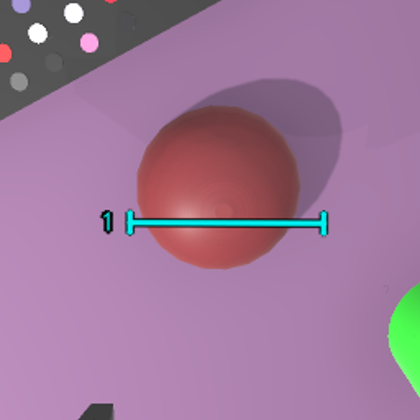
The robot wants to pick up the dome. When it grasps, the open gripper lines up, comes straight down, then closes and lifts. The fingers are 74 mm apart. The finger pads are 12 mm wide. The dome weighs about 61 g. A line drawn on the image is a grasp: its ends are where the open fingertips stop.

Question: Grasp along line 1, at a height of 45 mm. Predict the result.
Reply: The fingers miss it, and close on air.
